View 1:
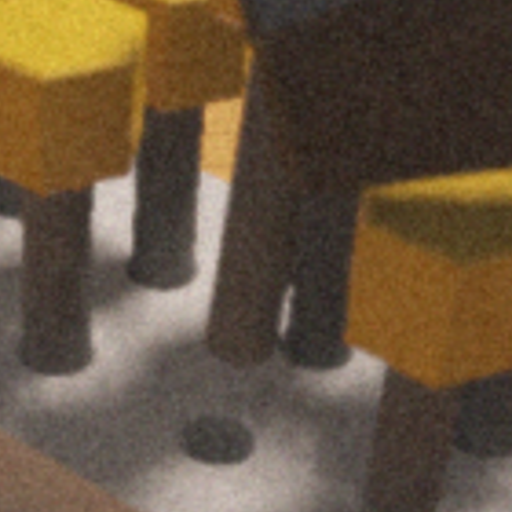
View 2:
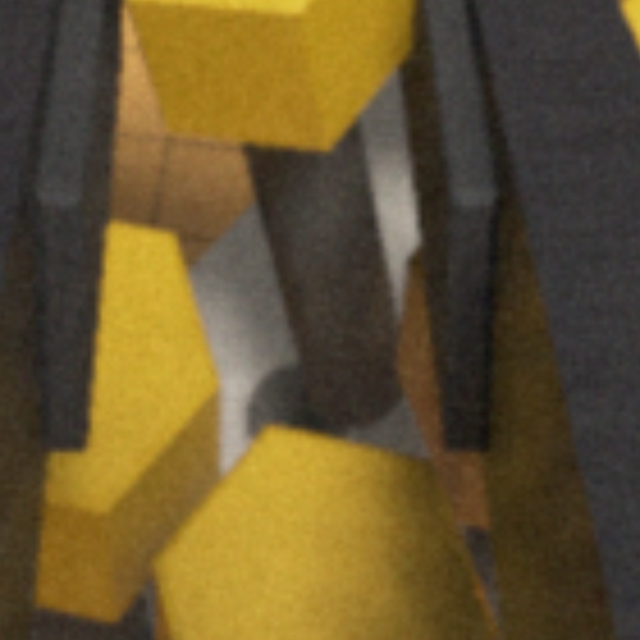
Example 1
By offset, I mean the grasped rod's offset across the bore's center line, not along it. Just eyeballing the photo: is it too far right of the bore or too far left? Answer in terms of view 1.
It's too far right.

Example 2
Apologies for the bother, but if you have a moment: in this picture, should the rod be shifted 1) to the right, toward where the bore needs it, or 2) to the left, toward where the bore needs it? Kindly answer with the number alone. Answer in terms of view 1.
2

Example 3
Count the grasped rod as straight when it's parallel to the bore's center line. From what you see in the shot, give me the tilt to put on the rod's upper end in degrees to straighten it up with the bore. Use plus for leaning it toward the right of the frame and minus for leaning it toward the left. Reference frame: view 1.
-4°

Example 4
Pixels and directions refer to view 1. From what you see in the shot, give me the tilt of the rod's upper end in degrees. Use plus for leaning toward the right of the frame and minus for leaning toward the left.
4°

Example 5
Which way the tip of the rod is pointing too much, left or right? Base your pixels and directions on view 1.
It points too much to the left.

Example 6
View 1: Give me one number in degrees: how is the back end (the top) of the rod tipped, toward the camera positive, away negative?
+8°

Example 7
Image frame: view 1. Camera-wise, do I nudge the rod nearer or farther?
nearer
